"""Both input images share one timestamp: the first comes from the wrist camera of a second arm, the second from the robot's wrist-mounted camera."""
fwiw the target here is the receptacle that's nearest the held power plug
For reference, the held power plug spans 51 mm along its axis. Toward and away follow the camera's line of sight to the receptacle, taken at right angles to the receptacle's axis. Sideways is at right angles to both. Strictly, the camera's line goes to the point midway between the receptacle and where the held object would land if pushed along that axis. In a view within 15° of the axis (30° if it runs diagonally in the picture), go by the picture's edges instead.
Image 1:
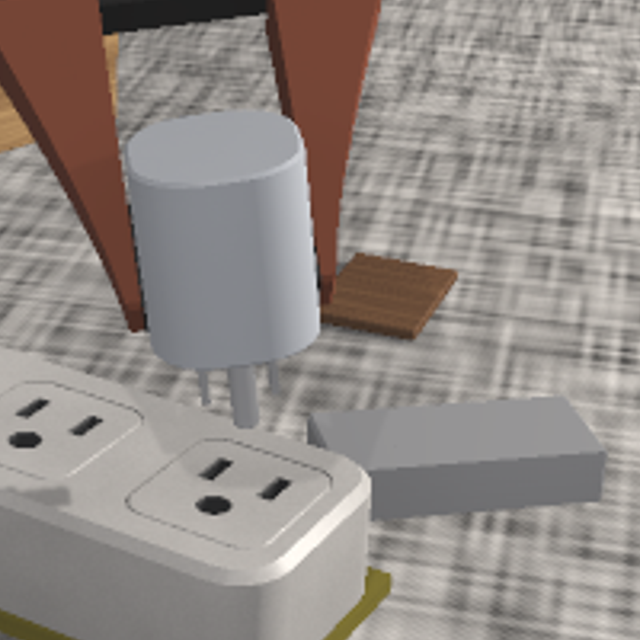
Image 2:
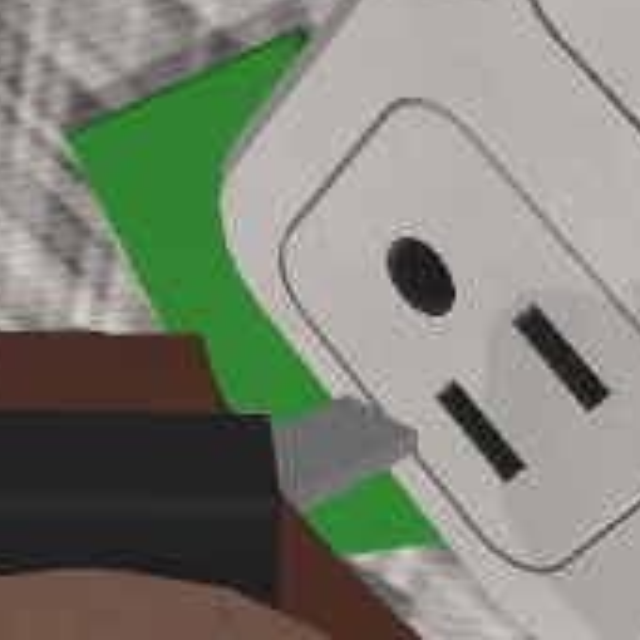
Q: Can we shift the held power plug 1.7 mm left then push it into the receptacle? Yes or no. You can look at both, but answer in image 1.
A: No. Tilt the held power plug's rear end 7.5° right and 2.5° away from the camera, pivoting on its tip. Twist it 37.4° clockwise, as seen from its rear end. Then make that move, and push it straight in.
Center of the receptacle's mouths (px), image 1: (230, 490)
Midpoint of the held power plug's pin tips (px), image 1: (243, 406)
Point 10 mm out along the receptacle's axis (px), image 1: (232, 443)
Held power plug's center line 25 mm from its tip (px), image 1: (228, 283)
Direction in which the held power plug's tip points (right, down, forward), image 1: [0.09, 0.89, 0.44]
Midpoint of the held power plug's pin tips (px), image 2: (326, 470)
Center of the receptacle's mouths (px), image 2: (472, 338)
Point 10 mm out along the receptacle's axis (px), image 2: (387, 400)
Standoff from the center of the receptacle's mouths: 17.2 mm
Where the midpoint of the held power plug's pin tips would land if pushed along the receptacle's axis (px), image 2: (476, 359)
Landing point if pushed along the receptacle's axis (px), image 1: (239, 489)
